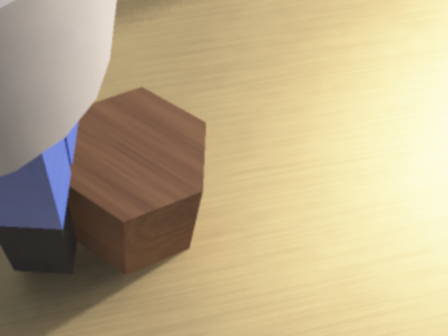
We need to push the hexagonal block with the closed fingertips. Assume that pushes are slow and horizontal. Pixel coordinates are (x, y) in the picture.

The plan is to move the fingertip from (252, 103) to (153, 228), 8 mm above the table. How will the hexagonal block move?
It slides, and turns clockwise by about 40° (seen from above).

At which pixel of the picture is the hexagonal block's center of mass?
(133, 183)

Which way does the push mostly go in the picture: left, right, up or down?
down
